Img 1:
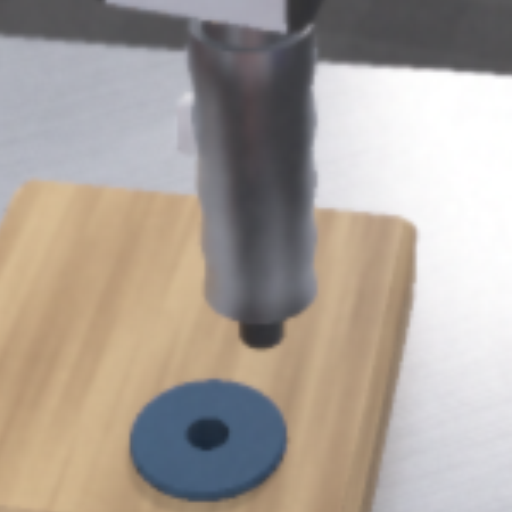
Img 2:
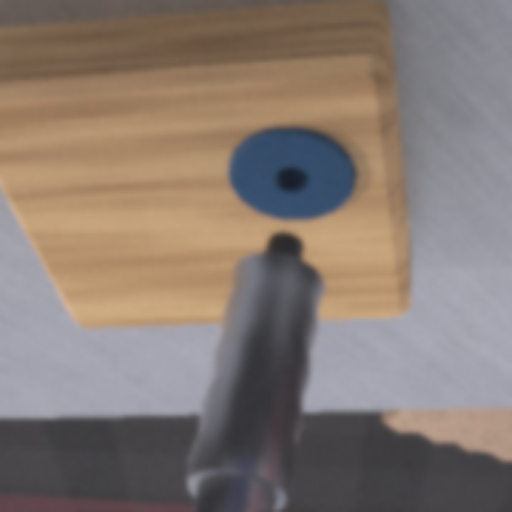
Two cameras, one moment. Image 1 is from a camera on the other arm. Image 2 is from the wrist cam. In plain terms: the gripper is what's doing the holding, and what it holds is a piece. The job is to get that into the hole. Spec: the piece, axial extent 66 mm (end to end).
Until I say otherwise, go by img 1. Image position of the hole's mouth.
(207, 433)

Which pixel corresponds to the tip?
(262, 335)

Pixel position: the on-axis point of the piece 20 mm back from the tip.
(255, 163)

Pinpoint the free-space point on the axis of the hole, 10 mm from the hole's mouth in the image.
(200, 370)

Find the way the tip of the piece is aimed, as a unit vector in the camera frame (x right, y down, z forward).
[0.01, 0.69, 0.73]

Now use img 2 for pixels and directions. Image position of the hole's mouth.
(291, 180)

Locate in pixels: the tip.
(285, 243)

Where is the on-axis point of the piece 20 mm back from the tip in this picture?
(258, 382)

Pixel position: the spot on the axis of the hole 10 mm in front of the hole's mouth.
(286, 235)

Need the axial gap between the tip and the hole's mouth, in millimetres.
17.7

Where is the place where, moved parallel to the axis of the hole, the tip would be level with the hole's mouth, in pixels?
(295, 140)

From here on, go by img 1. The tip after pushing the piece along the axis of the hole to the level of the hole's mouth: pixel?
(270, 452)

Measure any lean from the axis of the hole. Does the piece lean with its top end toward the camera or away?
away

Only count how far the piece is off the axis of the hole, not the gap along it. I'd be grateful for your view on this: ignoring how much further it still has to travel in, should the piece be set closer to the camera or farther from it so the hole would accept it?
farther

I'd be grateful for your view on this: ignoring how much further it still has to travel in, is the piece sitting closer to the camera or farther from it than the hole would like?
closer

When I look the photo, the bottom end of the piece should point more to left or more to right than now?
right

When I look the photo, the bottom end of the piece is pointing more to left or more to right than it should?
left

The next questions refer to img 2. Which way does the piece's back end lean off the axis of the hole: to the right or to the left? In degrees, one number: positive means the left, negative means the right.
+5

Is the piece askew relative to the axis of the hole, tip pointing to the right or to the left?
Right
